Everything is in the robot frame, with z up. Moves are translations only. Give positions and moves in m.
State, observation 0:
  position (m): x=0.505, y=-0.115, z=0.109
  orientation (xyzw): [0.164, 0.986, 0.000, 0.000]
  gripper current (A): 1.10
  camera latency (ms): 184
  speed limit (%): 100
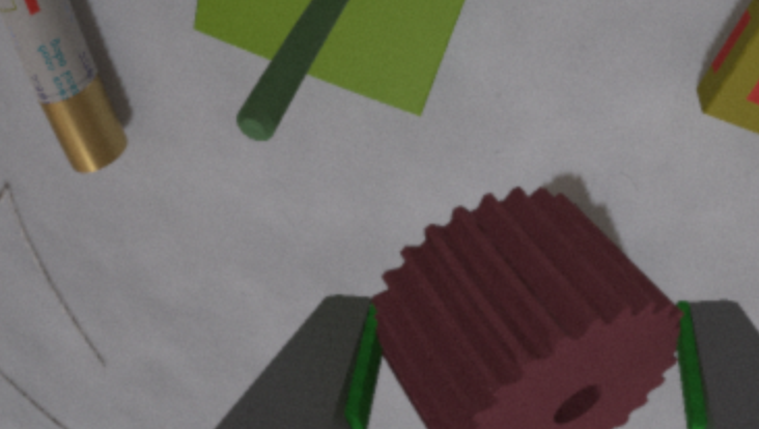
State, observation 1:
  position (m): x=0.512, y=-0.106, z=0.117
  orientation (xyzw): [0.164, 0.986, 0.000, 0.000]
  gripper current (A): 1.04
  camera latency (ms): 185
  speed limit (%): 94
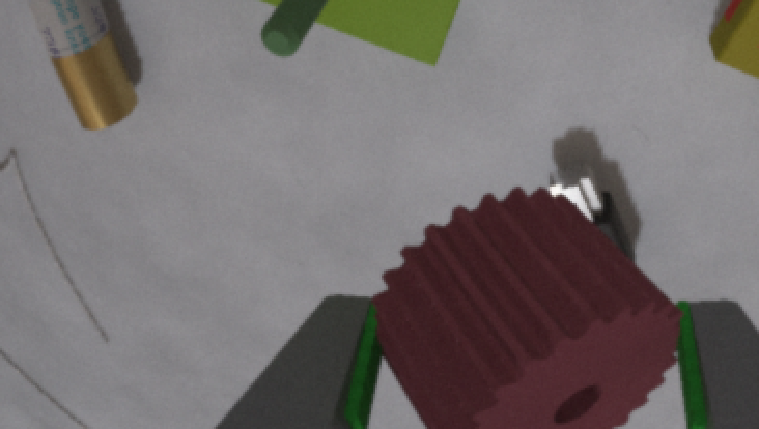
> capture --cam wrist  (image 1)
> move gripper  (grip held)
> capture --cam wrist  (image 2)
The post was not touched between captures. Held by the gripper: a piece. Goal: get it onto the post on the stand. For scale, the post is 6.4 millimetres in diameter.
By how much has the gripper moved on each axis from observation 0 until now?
x=0.007, y=0.009, z=0.008

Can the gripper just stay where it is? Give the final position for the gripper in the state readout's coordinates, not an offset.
x=0.512, y=-0.106, z=0.117
